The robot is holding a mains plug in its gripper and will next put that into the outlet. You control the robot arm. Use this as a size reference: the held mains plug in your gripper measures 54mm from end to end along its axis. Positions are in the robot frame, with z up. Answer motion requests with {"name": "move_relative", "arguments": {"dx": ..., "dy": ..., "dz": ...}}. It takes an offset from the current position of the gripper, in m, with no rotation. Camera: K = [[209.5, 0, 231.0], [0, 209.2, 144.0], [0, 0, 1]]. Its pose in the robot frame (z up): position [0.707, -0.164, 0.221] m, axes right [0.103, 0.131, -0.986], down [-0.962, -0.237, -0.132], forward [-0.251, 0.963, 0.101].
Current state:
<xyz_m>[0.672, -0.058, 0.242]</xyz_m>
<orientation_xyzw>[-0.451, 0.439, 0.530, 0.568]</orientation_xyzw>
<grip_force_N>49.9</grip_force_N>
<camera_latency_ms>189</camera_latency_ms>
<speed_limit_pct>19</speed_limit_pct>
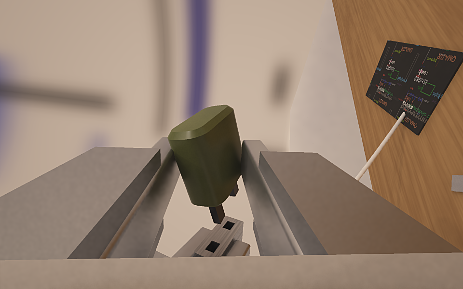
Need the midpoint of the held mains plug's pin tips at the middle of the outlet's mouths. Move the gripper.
{"name": "move_relative", "arguments": {"dx": -0.025, "dy": 0.006, "dz": 0.003}}
